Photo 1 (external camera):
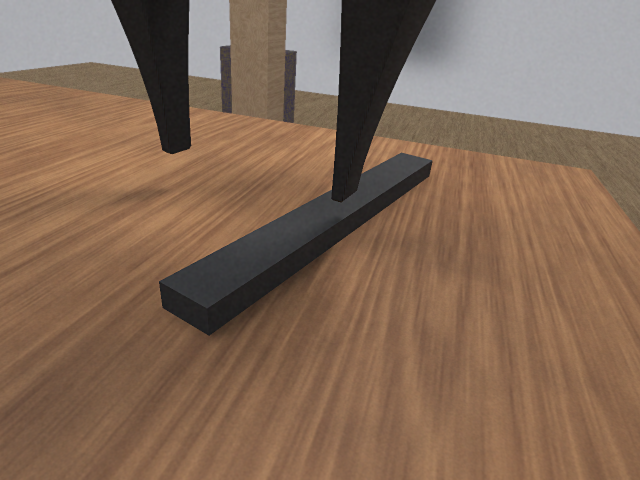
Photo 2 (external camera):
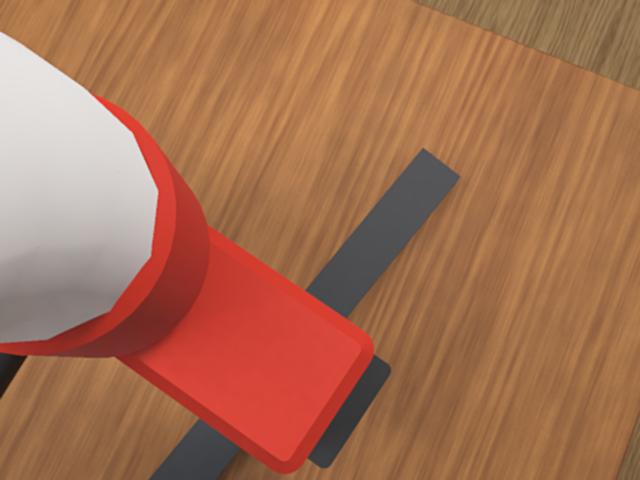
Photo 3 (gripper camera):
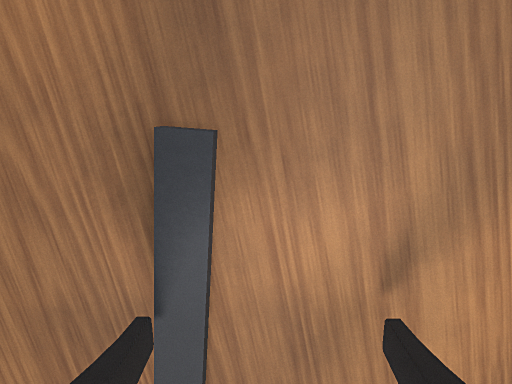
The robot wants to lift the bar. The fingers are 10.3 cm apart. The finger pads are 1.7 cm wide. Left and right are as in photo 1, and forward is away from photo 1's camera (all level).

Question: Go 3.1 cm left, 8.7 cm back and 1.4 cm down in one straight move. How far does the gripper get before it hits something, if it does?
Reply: All the way
